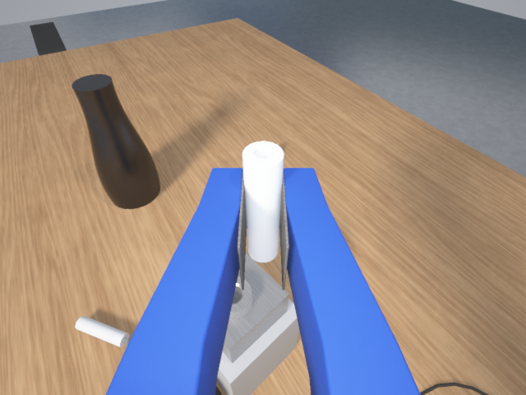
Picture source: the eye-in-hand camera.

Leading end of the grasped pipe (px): [263, 249]
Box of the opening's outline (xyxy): [223, 284, 242, 302]
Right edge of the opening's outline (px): [242, 292]
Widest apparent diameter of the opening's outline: 19 px
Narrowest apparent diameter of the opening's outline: 17 px
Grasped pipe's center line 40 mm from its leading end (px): [263, 171]
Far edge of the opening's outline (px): [232, 284]
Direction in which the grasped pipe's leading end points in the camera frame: [0.00, 0.71, 0.71]
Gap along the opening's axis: 80 mm
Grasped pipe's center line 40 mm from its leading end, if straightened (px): [263, 171]
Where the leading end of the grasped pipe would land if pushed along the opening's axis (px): [263, 331]
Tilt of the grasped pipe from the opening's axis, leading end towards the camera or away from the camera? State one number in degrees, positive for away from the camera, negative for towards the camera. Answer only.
0
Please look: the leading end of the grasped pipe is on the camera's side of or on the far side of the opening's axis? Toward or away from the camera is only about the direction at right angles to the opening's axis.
Camera's side
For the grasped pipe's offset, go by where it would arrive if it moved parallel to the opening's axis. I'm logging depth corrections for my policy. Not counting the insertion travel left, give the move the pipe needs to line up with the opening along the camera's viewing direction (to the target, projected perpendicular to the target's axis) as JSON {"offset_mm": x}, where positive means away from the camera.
{"offset_mm": 25}
